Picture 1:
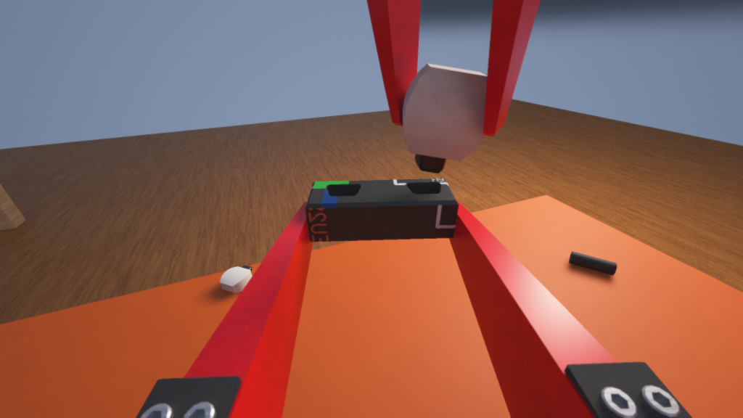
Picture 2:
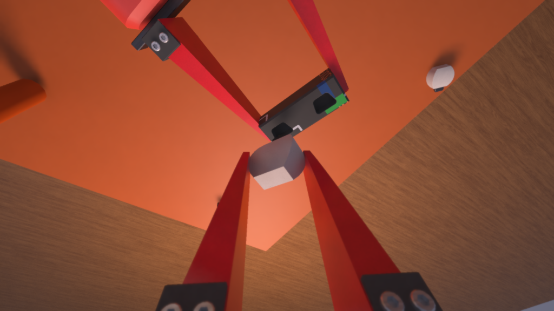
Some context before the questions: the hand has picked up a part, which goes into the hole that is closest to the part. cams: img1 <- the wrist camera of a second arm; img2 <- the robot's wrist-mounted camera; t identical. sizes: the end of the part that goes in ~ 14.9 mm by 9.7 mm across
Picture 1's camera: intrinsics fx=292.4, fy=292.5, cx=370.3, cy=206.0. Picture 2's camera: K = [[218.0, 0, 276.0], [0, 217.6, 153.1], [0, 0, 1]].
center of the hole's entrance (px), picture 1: [424, 187]
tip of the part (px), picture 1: [429, 168]
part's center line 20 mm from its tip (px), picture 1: [440, 127]
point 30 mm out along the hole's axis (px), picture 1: [430, 126]
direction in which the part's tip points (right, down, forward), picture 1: [-0.14, 0.84, 0.52]
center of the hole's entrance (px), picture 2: [281, 131]
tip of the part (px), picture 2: [281, 139]
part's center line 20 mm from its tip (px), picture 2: [278, 155]
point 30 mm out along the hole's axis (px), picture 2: [281, 150]
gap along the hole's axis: 8.9 mm
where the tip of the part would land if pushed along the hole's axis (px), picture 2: [281, 134]
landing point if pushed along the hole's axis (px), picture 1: [427, 185]
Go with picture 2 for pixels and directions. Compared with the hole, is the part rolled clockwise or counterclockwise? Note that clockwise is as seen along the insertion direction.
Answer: clockwise
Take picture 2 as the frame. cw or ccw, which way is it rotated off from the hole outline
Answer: cw
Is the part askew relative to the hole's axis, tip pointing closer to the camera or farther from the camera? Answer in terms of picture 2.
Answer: closer
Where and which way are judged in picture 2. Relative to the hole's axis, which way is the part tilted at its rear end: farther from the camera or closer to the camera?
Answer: farther
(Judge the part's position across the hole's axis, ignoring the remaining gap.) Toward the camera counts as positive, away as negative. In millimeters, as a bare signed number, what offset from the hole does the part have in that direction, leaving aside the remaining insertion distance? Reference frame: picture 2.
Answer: -3.1
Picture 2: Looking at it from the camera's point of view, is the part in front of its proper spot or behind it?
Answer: behind
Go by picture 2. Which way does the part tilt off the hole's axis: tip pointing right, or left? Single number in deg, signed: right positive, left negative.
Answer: 7
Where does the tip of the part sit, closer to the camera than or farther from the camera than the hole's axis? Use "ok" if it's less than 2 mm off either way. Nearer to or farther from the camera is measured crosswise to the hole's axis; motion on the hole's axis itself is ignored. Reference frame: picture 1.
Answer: farther
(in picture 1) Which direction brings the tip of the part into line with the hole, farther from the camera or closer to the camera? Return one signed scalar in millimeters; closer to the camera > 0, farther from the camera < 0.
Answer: 2.9
